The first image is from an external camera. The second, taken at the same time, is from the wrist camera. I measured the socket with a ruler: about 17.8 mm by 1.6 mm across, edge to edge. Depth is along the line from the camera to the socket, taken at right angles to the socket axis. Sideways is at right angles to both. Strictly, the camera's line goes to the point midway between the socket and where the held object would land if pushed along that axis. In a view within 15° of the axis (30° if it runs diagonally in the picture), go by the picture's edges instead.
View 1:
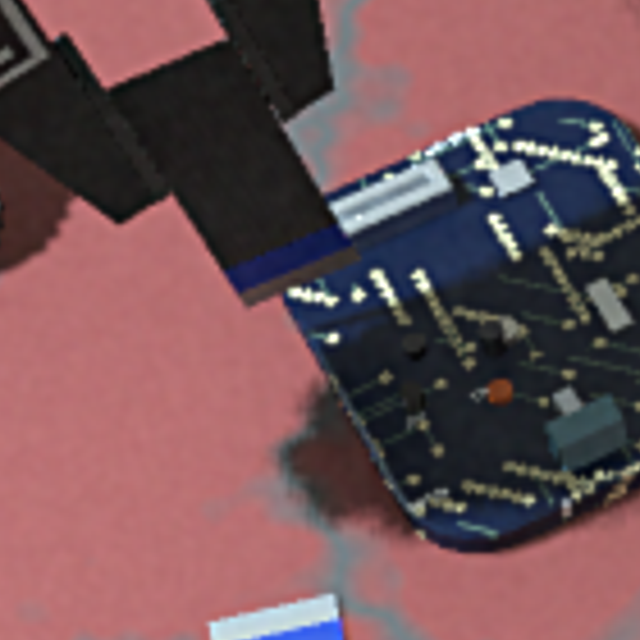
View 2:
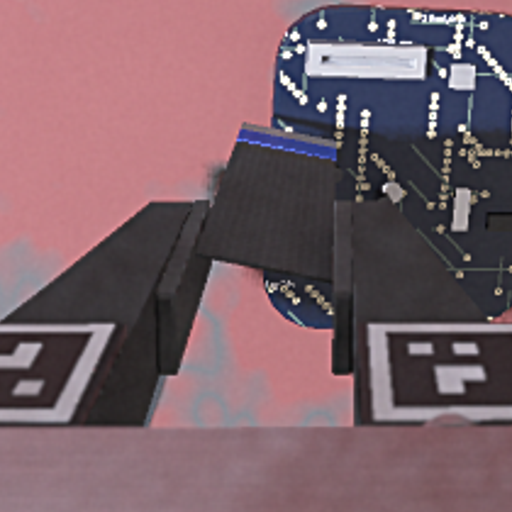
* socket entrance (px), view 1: (371, 202)
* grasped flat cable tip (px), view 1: (303, 282)
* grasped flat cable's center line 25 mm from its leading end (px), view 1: (244, 188)
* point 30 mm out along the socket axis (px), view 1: (336, 71)
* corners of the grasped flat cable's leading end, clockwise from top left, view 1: (244, 304), (359, 255), (361, 260), (246, 309)
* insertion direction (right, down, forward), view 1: [0.03, 0.59, 0.81]
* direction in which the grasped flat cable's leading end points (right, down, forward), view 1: [0.16, 0.51, 0.85]
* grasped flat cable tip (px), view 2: (289, 133)
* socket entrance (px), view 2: (368, 62)
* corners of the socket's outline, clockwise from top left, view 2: (321, 56), (415, 60), (414, 68), (321, 65)
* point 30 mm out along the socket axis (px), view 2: (405, 104)
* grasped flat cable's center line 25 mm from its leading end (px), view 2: (280, 181)
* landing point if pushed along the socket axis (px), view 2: (285, 124)
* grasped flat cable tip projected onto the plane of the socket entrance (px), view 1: (310, 307)
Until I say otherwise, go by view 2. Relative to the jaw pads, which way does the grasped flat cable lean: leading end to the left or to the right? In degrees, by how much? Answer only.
0.0°
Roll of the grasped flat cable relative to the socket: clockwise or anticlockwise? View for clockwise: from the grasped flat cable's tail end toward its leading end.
clockwise
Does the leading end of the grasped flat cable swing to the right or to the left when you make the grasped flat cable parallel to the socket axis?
left
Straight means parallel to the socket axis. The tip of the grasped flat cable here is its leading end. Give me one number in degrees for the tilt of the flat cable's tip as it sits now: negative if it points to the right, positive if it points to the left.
-7.9°
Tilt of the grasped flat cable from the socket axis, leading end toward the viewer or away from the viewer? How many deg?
away, 4.6°
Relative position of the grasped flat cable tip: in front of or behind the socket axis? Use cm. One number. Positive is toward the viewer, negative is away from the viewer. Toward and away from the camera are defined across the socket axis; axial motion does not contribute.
-0.2
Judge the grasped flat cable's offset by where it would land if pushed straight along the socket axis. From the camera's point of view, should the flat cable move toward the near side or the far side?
Toward the near side.
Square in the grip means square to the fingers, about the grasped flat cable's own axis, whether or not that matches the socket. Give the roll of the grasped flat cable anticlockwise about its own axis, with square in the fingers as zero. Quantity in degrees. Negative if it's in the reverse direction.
-11.9
